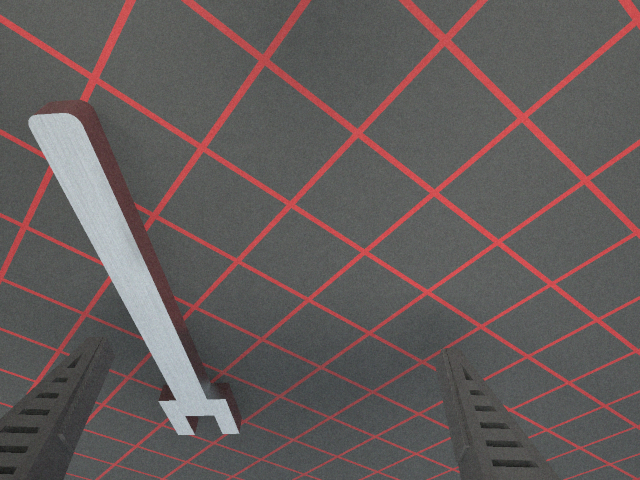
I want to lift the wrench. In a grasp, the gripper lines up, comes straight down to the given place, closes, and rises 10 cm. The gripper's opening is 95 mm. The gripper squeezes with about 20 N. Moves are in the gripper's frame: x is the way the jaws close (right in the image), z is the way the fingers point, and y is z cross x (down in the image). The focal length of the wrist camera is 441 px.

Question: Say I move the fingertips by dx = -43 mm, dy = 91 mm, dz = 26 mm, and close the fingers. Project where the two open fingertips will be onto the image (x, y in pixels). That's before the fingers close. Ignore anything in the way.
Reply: (92, 415) and (295, 421)

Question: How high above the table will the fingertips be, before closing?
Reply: 3 mm

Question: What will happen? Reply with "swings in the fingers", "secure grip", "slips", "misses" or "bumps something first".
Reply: secure grip

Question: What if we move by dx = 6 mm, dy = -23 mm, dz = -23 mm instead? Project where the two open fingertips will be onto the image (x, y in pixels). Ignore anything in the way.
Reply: (71, 373) and (507, 386)

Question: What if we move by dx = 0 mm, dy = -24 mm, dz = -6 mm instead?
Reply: (74, 307) and (463, 320)

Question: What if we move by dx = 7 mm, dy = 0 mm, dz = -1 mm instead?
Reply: (134, 350) and (462, 360)
